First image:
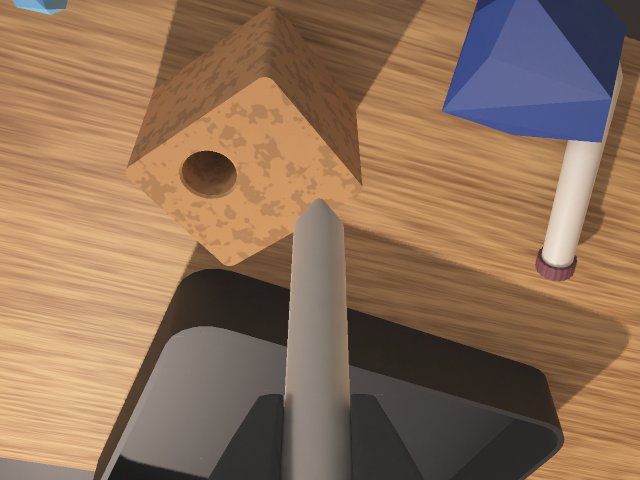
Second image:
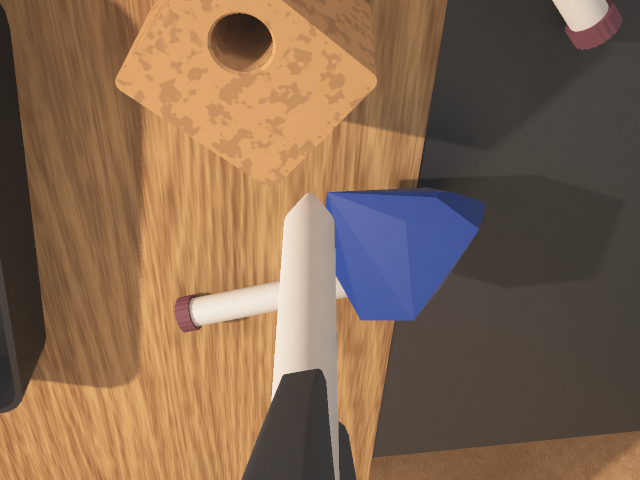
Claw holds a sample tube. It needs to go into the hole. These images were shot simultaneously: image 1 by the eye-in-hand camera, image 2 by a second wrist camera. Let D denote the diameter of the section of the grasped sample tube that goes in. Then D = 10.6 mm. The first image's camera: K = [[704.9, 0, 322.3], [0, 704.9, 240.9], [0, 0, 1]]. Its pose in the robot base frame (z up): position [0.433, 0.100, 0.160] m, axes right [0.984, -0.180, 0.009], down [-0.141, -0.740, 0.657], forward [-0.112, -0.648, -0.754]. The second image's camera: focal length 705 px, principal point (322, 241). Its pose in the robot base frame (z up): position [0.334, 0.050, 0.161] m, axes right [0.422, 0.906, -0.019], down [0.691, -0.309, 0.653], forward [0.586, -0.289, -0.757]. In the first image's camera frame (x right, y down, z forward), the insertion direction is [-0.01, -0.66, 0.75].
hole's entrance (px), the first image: (209, 175)
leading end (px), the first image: (319, 203)
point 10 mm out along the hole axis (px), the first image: (204, 199)
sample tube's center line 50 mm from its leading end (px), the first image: (317, 384)
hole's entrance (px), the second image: (241, 44)
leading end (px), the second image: (310, 197)
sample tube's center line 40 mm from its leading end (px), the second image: (306, 333)
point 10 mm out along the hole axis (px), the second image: (236, 65)
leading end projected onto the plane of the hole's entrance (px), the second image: (313, 139)
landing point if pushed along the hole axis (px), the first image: (318, 144)
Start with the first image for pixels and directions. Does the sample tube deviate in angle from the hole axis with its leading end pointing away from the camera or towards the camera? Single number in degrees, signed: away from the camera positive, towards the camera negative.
+1.1
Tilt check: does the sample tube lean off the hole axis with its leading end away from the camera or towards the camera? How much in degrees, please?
away, 1.1°
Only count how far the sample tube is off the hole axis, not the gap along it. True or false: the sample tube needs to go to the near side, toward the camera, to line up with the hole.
False
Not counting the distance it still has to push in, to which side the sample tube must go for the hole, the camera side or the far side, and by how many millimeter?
To the far side, 12.5 mm.
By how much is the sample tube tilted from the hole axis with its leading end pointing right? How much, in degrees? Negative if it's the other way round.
+0.7
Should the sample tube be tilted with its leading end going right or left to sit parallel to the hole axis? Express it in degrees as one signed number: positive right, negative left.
-0.7
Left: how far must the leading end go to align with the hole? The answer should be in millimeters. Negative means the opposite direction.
+26.2
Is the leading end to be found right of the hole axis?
yes
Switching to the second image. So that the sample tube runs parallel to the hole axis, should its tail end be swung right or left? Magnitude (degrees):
left, 0.8°
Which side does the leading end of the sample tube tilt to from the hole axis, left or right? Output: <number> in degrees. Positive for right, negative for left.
-0.8
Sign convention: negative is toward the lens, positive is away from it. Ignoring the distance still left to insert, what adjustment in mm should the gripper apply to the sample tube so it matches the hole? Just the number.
-21.8
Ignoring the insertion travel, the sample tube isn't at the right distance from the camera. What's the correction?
Bring it closer to the camera.
